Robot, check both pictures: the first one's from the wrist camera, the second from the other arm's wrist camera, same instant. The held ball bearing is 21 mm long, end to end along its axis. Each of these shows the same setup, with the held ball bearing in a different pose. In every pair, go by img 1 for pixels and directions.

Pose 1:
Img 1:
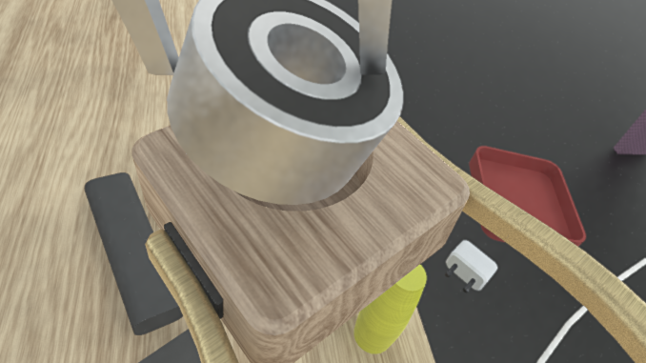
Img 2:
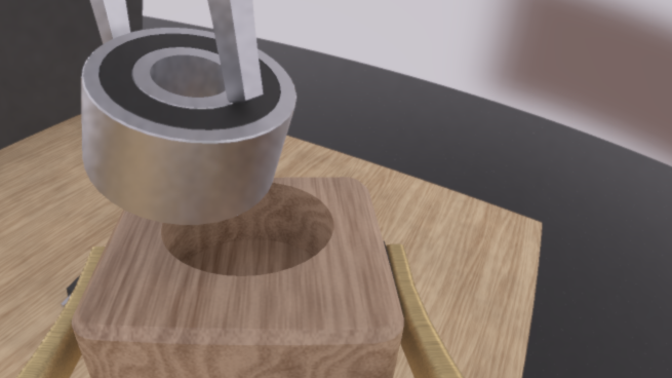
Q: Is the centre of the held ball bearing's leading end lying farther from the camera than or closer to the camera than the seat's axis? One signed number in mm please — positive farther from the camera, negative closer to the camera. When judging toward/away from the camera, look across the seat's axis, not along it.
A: -15.1
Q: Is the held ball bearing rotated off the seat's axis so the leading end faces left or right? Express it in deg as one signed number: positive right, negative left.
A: -19
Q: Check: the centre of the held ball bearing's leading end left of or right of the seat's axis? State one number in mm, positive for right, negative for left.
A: -6.4
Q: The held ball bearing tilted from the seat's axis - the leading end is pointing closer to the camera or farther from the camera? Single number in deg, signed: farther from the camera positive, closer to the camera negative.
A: +2

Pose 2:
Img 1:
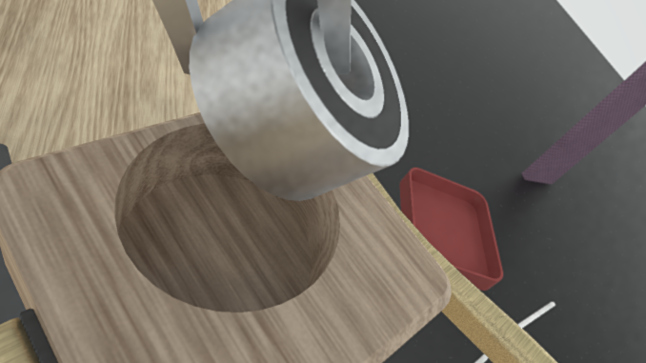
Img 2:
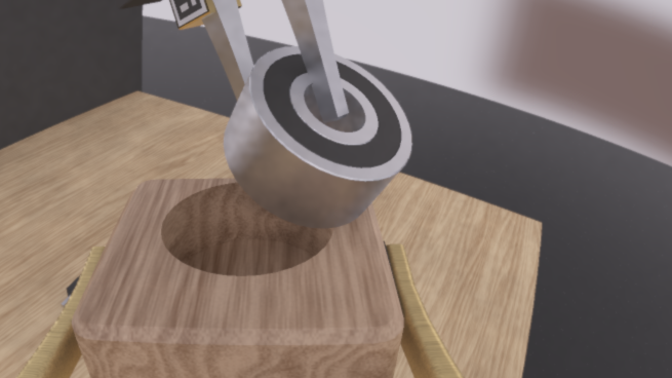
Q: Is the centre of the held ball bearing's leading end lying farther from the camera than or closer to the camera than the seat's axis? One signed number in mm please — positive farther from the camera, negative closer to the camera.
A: +20.3
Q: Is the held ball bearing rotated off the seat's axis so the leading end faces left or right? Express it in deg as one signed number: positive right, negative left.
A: -32
